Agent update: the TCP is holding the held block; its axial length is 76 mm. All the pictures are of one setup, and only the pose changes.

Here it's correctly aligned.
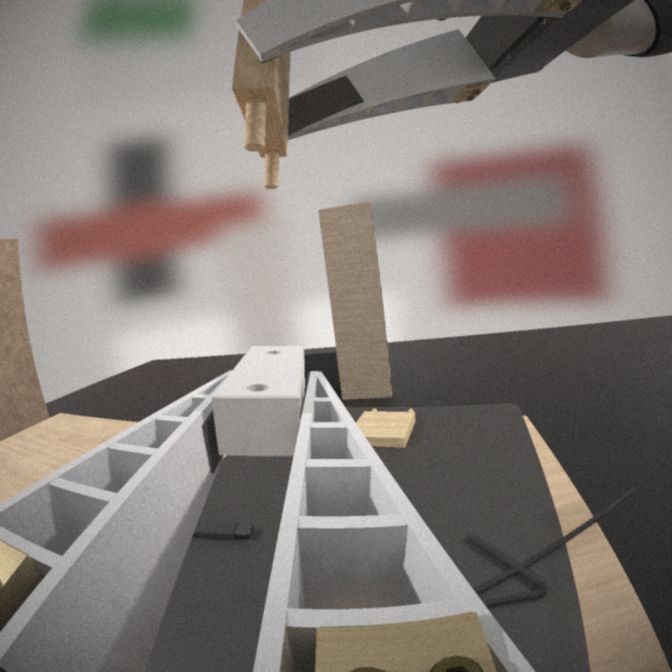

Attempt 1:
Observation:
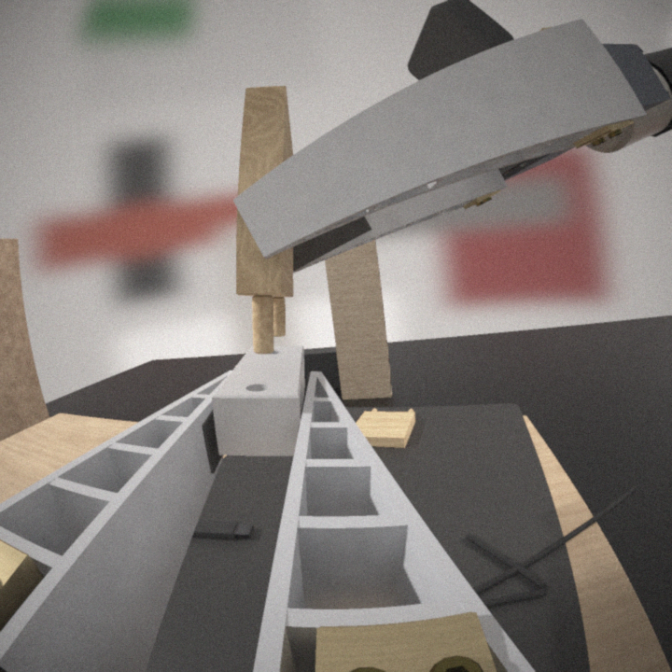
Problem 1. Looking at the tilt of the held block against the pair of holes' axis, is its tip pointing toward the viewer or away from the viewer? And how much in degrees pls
4° toward

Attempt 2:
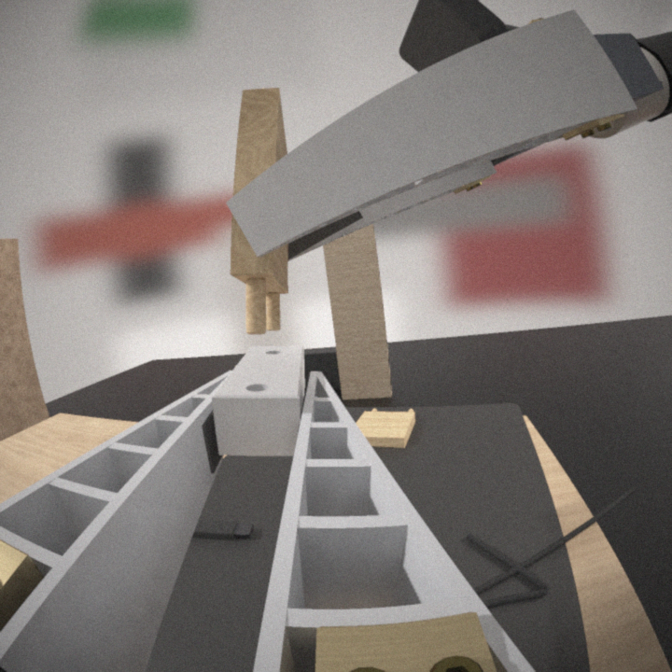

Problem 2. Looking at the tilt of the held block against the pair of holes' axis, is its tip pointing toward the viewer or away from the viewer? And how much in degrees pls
8° toward

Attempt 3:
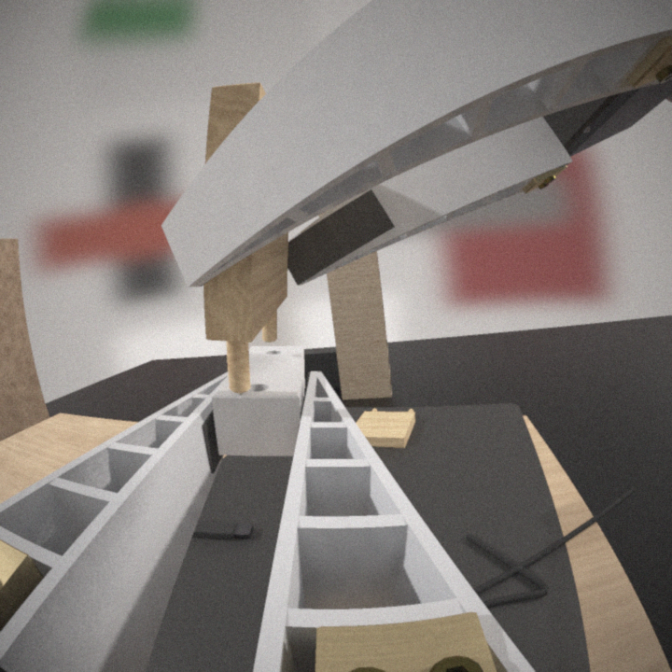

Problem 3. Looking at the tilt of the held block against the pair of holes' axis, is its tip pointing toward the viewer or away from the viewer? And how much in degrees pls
7° away

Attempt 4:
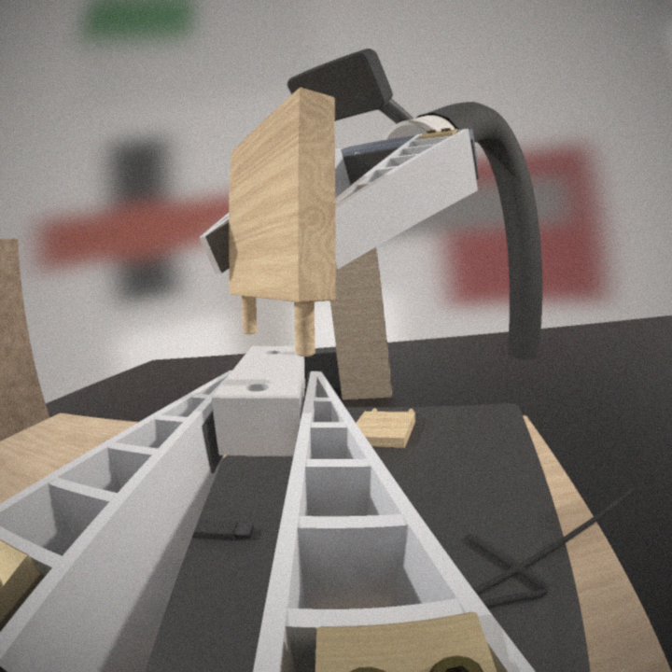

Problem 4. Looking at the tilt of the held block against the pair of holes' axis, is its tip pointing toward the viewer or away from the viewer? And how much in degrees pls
0°

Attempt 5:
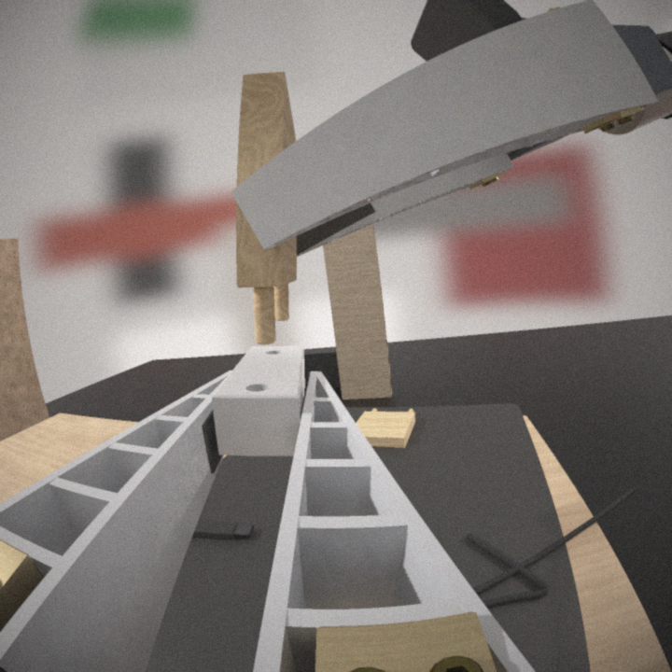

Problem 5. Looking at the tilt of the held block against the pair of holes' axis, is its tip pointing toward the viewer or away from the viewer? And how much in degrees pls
1° away

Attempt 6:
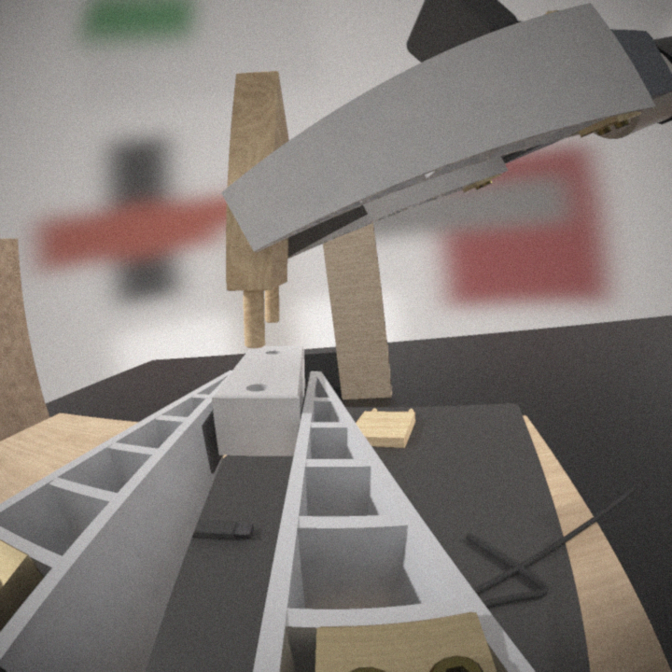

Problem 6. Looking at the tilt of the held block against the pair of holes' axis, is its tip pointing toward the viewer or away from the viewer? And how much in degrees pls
1° away

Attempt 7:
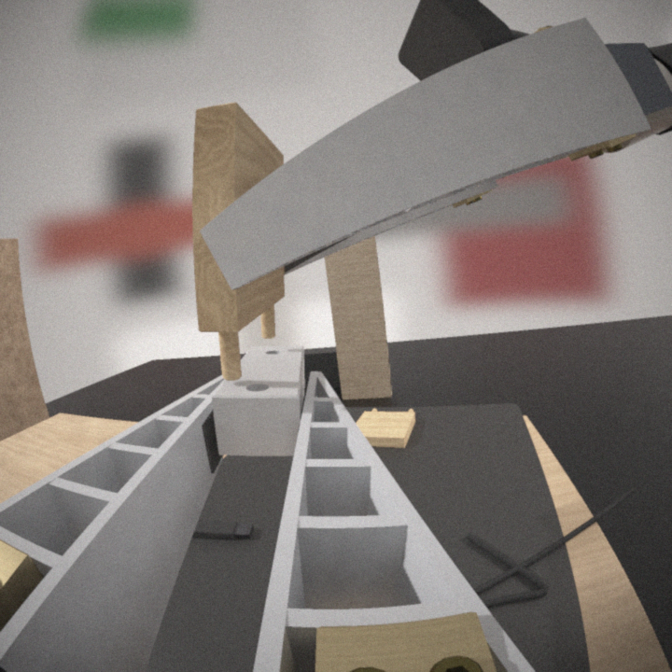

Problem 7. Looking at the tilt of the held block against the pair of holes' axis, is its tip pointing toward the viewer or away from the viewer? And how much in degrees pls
5° away
